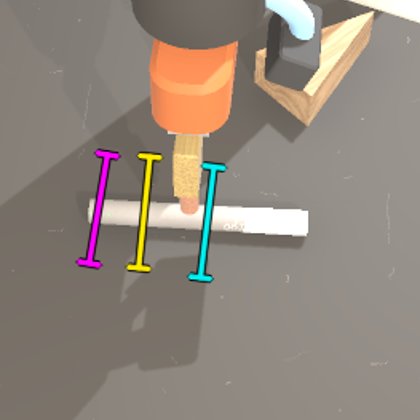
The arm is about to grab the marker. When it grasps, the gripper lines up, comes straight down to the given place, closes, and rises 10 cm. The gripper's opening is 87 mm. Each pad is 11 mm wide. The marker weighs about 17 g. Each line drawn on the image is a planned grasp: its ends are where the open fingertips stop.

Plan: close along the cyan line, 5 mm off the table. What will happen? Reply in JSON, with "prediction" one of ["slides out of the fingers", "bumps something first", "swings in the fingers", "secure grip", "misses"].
{"prediction": "secure grip"}
